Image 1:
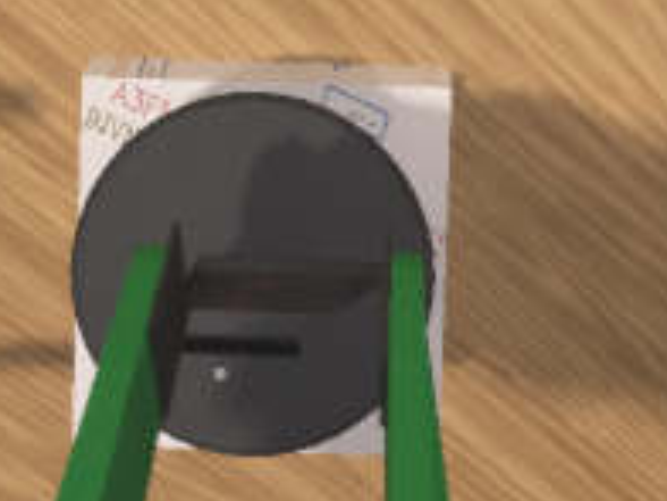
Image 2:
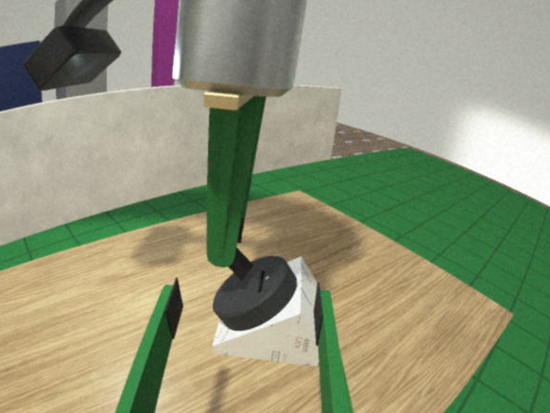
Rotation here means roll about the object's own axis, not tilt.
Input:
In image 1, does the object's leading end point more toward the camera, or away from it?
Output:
away
